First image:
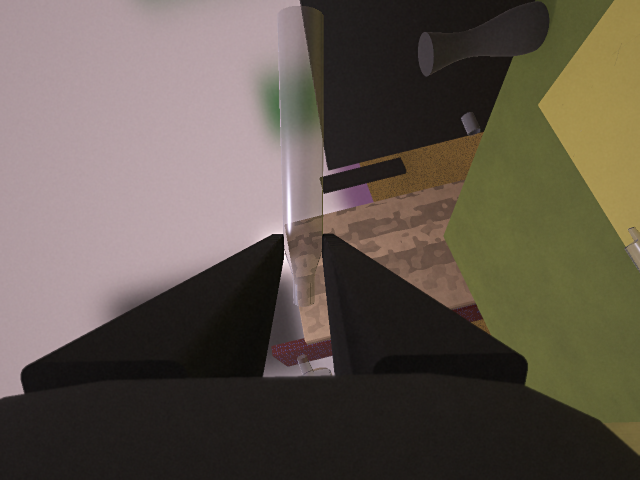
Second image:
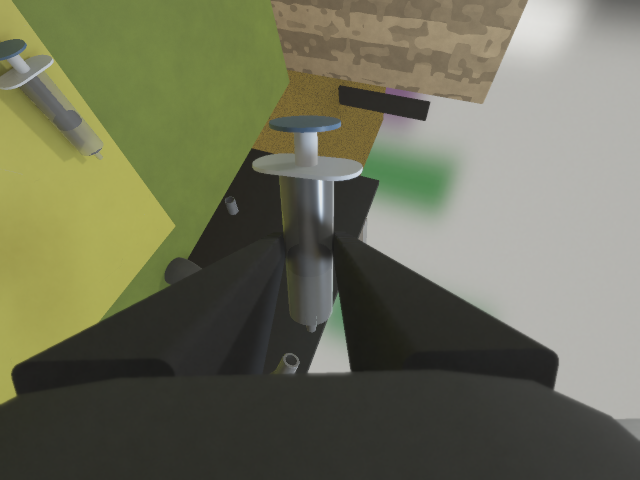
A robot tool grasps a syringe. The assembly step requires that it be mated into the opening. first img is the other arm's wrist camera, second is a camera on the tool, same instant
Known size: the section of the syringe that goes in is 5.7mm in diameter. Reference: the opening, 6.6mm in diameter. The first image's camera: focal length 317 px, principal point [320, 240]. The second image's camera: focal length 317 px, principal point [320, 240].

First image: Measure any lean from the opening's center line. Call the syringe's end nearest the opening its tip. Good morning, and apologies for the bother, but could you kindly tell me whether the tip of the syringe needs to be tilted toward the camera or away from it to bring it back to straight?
Toward

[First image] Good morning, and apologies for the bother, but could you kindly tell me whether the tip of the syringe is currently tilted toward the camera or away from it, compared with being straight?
Away

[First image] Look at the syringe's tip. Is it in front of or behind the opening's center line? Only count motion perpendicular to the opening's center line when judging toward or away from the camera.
in front

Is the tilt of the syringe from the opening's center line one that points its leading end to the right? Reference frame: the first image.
no

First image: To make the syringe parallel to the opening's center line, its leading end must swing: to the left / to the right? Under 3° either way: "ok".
right
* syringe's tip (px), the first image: [301, 357]
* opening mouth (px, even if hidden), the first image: [303, 302]
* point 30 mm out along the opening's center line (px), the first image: [304, 359]
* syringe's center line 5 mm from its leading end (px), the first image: [305, 366]
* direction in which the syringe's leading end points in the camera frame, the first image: [-0.37, -0.92, -0.08]
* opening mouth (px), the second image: [291, 360]
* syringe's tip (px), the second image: [311, 328]
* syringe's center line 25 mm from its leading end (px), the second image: [310, 289]
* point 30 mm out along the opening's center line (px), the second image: [312, 322]
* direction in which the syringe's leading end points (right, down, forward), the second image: [0.01, 0.87, 0.49]
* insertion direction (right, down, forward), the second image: [-0.39, 0.80, 0.45]
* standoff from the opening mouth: 27.5 mm
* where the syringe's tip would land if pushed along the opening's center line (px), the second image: [292, 363]
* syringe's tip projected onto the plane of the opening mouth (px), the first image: [300, 304]

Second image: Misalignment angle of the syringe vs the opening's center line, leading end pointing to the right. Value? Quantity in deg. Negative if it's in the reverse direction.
22
